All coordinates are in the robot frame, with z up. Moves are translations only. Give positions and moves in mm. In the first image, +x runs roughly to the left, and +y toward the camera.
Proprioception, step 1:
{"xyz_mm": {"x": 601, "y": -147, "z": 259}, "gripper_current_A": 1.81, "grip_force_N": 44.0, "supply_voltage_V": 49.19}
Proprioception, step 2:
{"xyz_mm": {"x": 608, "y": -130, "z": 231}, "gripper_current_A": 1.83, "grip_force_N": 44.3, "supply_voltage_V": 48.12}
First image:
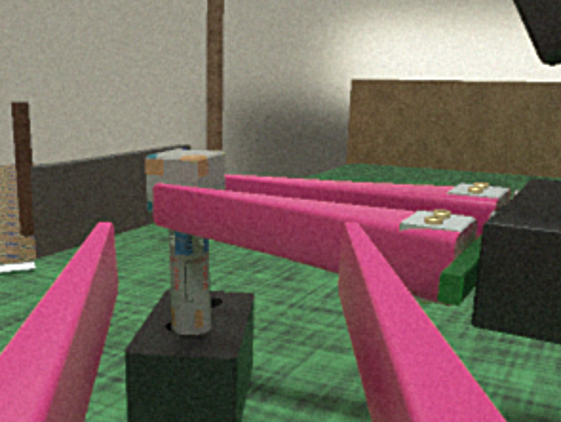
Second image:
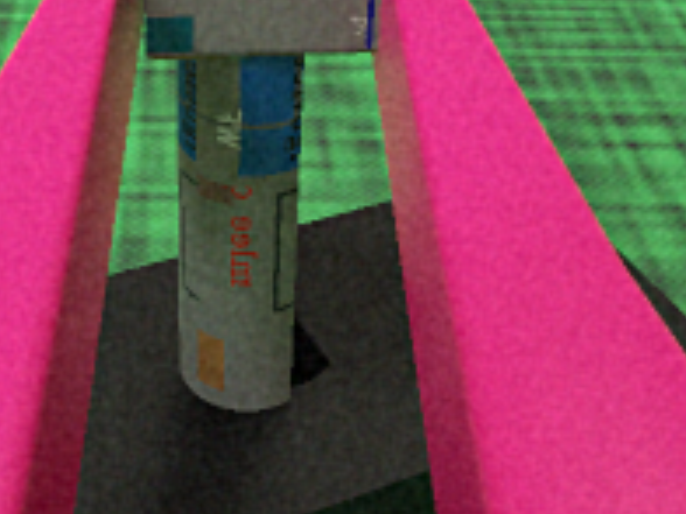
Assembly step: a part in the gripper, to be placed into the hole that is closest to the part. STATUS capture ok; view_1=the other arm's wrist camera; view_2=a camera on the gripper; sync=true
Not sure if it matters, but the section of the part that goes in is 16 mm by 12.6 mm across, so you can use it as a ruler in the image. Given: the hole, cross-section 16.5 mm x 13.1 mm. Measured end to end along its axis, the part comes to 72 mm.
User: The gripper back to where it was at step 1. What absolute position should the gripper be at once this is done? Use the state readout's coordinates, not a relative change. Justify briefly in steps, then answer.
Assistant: Now at {"x": 608, "y": -130, "z": 231}
Move by {"x": -7, "y": -17, "z": 28}
x: 608 - 7 = 601
y: -130 - 17 = -147
z: 231 + 28 = 259
Final answer: {"x": 601, "y": -147, "z": 259}
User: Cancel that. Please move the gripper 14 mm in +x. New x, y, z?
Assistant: {"x": 622, "y": -130, "z": 231}
